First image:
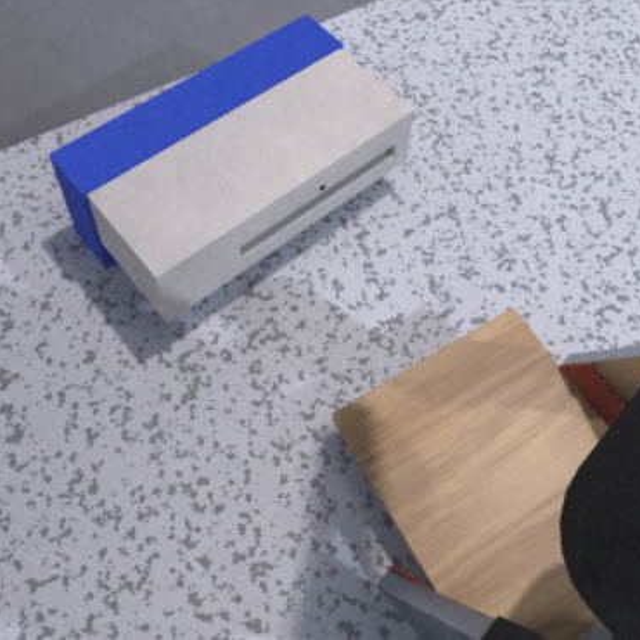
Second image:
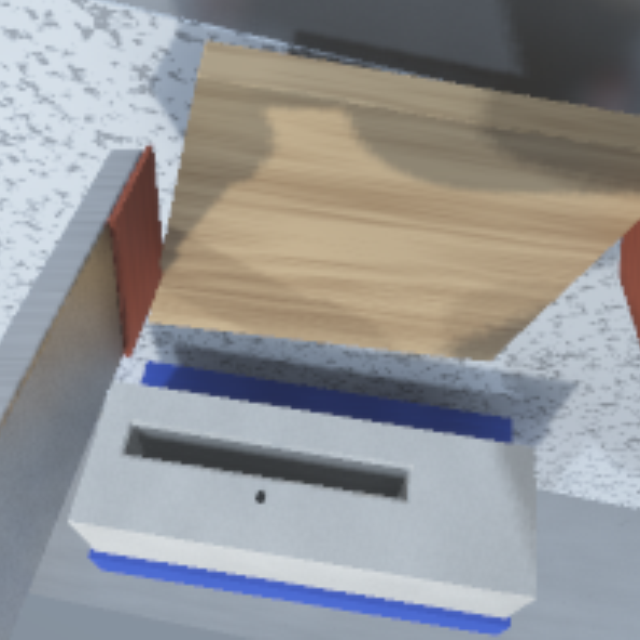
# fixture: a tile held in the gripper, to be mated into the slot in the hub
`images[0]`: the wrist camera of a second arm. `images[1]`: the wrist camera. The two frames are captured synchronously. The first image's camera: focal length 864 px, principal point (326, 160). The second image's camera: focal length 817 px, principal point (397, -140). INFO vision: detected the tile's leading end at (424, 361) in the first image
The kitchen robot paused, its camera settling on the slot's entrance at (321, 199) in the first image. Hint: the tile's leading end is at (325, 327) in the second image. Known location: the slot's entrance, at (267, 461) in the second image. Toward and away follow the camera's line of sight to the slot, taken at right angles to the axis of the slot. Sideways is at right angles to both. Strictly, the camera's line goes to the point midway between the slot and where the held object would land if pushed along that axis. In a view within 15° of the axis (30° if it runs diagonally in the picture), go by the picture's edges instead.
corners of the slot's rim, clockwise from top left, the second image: (131, 424), (409, 468), (407, 499), (123, 453)
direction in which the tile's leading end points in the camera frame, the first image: [-0.50, -0.70, 0.51]

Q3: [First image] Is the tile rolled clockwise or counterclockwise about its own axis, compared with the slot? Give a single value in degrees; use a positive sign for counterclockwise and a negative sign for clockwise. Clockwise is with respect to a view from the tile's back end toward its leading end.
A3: 5
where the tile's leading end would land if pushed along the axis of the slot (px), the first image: (297, 232)

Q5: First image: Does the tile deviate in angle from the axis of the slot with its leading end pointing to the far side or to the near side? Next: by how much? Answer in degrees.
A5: 3° to the far side

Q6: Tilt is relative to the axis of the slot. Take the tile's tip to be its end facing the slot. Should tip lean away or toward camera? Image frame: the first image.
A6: toward
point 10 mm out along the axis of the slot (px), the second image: (266, 449)
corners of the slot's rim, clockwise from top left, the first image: (241, 247), (394, 146), (393, 156), (242, 257)
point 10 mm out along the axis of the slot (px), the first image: (343, 220)

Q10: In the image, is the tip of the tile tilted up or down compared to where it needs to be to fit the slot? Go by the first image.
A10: up

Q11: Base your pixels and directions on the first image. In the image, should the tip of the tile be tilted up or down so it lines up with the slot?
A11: down
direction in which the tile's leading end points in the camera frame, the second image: [-0.27, 0.72, 0.64]
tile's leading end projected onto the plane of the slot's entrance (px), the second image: (318, 417)
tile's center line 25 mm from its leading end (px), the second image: (360, 270)

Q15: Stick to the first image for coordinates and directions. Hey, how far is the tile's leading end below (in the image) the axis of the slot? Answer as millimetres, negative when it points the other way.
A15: 12

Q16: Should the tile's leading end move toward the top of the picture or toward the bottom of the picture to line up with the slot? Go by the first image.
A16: up
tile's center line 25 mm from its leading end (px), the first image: (478, 440)

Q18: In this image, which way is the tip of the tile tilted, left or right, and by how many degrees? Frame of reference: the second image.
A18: Left, 10 degrees

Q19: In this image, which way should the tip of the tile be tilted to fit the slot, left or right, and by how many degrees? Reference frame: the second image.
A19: Right, 10 degrees
